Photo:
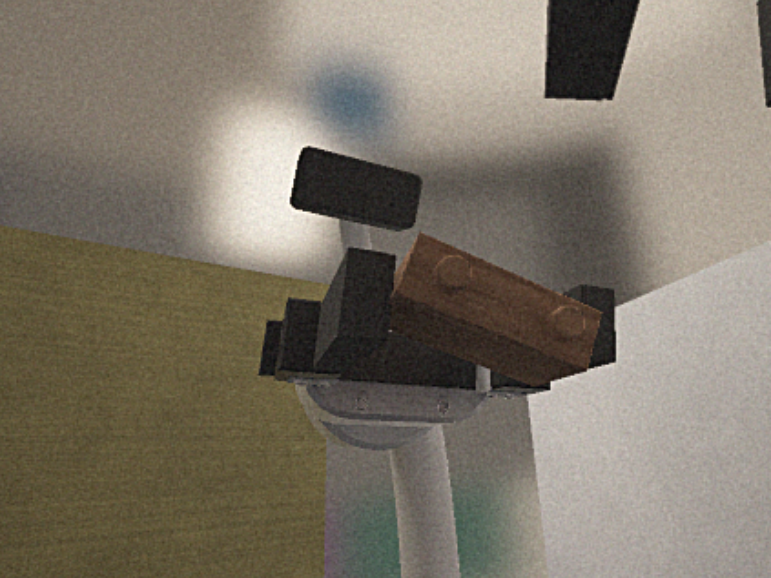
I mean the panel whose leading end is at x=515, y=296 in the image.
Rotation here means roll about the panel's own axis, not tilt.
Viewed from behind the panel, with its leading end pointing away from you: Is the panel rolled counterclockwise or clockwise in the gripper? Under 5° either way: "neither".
counterclockwise
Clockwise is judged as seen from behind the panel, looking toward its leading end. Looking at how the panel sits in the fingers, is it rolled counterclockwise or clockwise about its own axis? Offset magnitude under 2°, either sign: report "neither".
counterclockwise
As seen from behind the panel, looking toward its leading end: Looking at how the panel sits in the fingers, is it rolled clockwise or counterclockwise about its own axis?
counterclockwise
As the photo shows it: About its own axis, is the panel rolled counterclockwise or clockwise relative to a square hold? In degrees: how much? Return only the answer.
clockwise, 16°
